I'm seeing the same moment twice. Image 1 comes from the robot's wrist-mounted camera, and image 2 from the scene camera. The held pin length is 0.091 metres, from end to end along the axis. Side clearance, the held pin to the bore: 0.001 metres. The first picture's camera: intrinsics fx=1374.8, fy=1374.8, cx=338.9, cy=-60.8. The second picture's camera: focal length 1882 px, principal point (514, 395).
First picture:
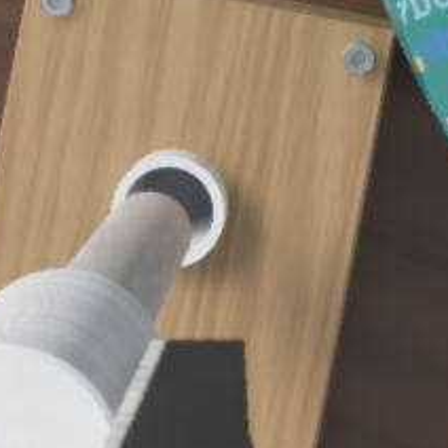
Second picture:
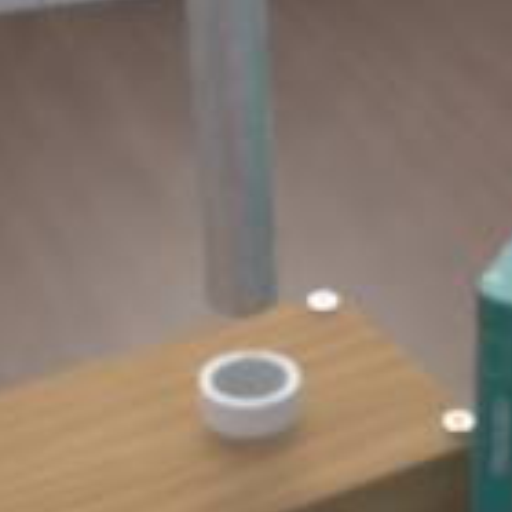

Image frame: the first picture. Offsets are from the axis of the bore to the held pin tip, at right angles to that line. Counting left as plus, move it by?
-0.7 mm
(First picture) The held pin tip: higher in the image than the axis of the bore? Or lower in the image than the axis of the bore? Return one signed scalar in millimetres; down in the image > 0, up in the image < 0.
0.0
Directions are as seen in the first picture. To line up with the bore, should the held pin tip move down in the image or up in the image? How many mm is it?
0.0 mm
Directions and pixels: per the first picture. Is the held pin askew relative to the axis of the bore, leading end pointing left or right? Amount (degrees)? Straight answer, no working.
0°
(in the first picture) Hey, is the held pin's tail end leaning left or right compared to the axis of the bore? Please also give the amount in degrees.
0°
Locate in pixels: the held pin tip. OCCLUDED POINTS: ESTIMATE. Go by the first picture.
(149, 233)
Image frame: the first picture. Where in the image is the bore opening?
(168, 212)
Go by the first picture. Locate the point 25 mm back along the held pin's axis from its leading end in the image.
(123, 274)
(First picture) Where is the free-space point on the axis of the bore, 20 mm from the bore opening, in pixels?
(151, 239)
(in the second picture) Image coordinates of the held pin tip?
(242, 300)
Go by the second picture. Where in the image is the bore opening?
(249, 378)
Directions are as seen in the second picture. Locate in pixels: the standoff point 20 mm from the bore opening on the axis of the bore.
(244, 285)
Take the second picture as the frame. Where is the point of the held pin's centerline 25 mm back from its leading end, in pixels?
(236, 177)
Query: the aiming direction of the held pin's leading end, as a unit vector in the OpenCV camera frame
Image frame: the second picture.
[-0.03, 0.83, 0.56]
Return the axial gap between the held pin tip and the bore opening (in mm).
16.3
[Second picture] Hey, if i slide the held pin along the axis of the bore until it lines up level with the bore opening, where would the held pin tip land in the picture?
(247, 376)
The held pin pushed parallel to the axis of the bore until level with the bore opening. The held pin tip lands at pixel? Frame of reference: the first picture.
(163, 212)
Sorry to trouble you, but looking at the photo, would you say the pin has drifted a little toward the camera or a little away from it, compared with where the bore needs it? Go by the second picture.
away
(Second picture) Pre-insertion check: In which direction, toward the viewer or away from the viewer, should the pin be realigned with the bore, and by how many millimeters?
Toward the viewer, 0.6 mm
